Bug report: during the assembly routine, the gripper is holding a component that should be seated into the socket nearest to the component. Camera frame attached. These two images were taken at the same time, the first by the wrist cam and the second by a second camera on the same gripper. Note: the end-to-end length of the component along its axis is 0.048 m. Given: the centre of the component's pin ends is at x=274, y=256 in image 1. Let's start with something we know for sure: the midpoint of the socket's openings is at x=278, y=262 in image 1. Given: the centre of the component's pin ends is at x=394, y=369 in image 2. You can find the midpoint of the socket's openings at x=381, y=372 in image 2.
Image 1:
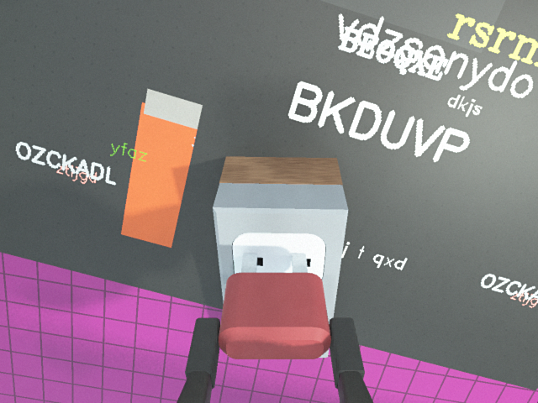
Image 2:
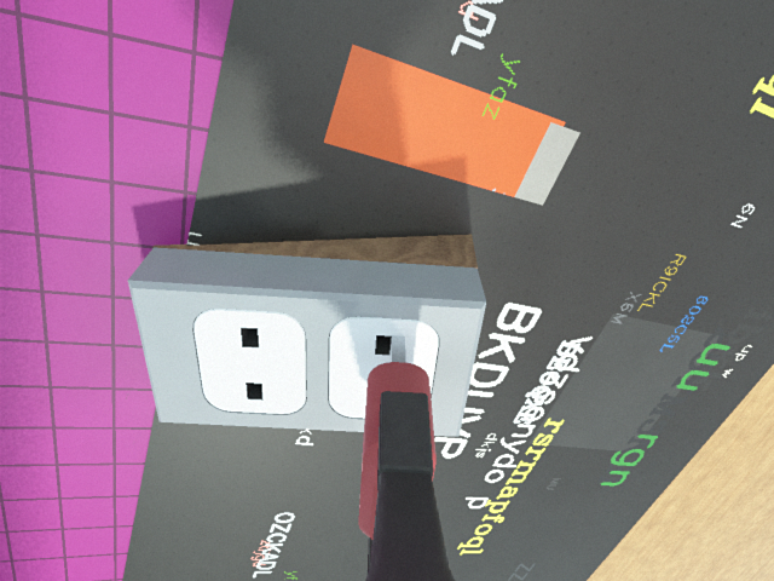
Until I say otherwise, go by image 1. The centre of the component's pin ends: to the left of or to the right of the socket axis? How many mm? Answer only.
2.0 mm left

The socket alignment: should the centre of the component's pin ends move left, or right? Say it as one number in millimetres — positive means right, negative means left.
+2.0

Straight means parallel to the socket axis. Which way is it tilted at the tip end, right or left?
left

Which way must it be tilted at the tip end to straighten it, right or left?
right

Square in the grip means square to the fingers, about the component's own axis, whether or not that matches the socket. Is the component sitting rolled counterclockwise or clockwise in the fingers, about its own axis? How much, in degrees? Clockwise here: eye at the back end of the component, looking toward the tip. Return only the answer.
0 deg

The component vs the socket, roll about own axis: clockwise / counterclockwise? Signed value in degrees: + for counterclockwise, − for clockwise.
0

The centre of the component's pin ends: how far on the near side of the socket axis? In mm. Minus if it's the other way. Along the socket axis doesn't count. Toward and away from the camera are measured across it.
+4.0

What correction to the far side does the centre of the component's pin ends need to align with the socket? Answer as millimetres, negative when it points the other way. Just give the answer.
+4.0

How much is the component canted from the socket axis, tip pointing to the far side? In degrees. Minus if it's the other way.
0
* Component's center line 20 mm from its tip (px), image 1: x=274, y=289
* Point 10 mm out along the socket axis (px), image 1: x=278, y=277
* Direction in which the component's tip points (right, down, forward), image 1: [0.00, -0.56, 0.83]
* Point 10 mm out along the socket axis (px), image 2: x=381, y=394
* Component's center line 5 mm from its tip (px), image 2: x=394, y=380
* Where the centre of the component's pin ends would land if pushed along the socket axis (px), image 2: x=394, y=368
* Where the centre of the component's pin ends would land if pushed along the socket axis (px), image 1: x=274, y=255
